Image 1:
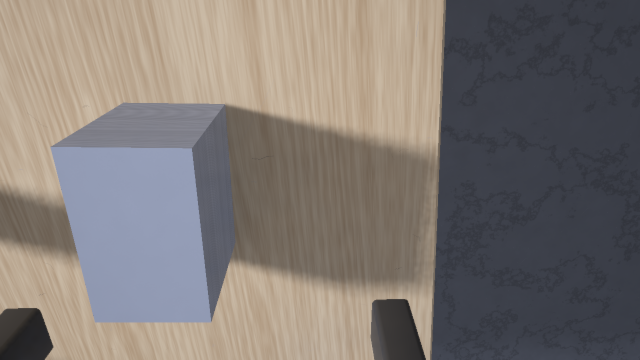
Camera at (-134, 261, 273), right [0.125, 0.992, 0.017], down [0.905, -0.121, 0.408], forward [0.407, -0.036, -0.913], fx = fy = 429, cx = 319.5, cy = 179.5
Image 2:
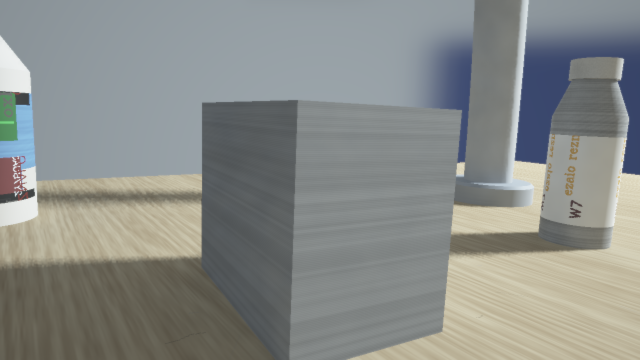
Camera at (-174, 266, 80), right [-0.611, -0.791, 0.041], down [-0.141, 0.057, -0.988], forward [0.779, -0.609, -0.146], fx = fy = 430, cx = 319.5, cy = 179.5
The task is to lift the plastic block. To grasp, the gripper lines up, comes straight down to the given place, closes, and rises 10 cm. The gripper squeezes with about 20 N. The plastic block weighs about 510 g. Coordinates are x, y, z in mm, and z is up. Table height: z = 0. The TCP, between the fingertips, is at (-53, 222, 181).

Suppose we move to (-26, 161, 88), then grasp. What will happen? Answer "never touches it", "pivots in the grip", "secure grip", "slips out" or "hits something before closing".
never touches it

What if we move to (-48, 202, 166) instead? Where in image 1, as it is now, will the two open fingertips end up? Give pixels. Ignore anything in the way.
(18, 314) and (302, 307)

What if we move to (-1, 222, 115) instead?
(170, 311) and (361, 307)

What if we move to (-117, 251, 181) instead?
(65, 85) and (482, 77)
